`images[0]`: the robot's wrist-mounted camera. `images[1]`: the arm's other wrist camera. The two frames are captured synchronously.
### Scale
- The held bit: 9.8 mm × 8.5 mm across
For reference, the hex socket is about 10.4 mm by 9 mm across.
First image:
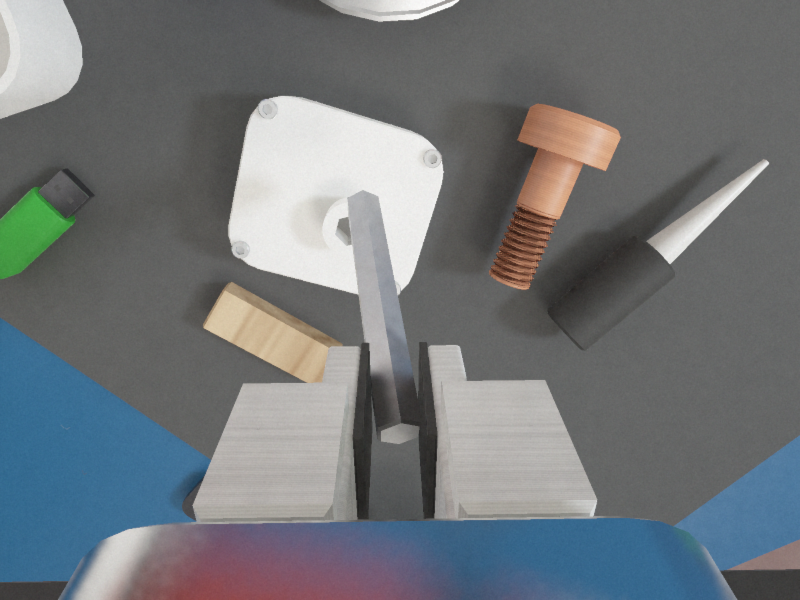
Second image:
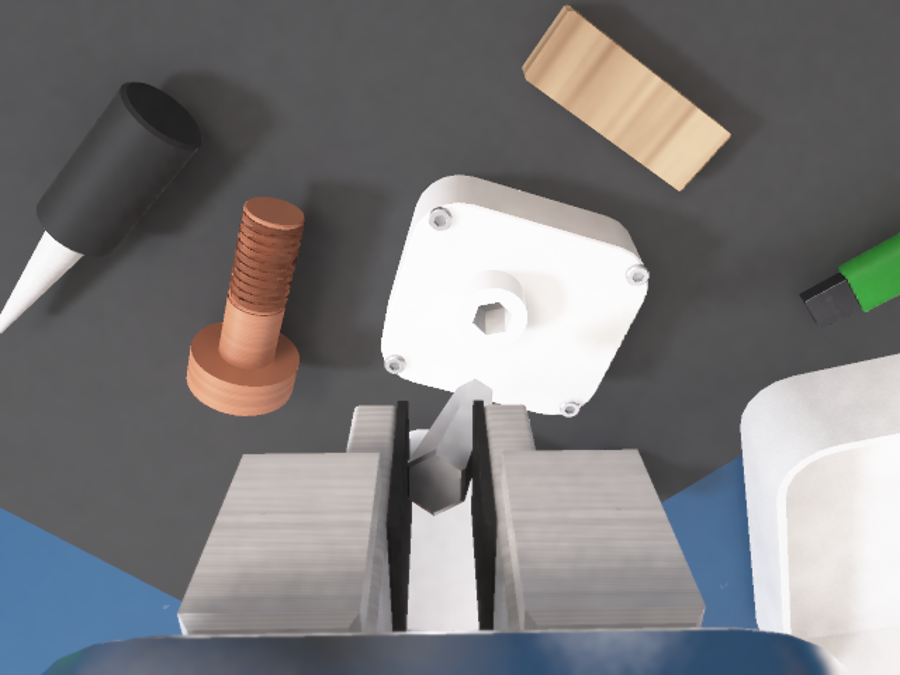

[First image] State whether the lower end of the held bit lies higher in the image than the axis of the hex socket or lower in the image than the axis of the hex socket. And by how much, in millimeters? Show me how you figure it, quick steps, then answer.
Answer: Tip at (362, 202), hex socket at (350, 230)
Gap along the axis ≈ 17.2 mm
Pushed straight in, it lands at (363, 192)
Its miss has a component of 38.1 px toward the top of the picture
Scale that way ≈ 3.21 px/mm
Offset = 38.1 / 3.21 = 11.9 mm
Final answer: higher, 11.9 mm

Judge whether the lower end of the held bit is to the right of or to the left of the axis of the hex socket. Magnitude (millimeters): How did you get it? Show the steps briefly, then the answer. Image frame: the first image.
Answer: Tip at (362, 202), hex socket at (350, 230)
Gap along the axis ≈ 17.2 mm
Pushed straight in, it lands at (363, 192)
Its miss has a component of 14.1 px right
Scale that way ≈ 3.24 px/mm
Offset = 14.1 / 3.24 = 4.4 mm
Final answer: right, 4.4 mm

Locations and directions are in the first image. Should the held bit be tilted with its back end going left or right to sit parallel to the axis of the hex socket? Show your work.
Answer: Tip at (362, 202)
50 mm back along its center line: (386, 350)
If it were straight, that would be at (358, 252)
The difference has a component of 26.3 px right
At about 4.99 px/mm, that's 26.3 / 4.99 = 5.3 mm
Its back end leans asin(5.3 / 50) = 6° that way, so its tip points left
Final answer: left

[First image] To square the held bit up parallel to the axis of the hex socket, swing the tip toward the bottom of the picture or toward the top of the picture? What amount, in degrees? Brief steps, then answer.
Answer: Tip at (362, 202)
50 mm back along its center line: (386, 350)
If it were straight, that would be at (358, 252)
The difference has a component of 108.8 px toward the bottom of the picture
At about 4.64 px/mm, that's 108.8 / 4.64 = 23.4 mm
Its back end leans asin(23.4 / 50) = 28° that way, so its tip points toward the top of the picture
Final answer: down, 28°

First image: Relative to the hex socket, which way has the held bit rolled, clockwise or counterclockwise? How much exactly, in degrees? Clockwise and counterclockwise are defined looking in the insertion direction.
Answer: counterclockwise, 17°

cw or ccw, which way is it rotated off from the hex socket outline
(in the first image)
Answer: ccw

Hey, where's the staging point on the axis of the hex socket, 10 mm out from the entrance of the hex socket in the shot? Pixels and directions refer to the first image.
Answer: (349, 238)

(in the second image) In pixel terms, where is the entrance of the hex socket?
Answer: (492, 318)

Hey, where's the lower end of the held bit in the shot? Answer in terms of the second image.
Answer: (474, 397)

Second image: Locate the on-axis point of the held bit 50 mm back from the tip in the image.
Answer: (450, 449)

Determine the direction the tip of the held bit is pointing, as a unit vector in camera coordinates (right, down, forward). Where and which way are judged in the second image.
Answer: [0.12, -0.10, 0.99]

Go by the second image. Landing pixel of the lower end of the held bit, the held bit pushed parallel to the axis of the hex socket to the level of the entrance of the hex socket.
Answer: (474, 357)

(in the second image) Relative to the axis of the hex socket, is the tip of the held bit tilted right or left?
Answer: right

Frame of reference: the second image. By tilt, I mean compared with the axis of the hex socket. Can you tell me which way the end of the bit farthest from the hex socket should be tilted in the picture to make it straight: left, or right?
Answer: Right
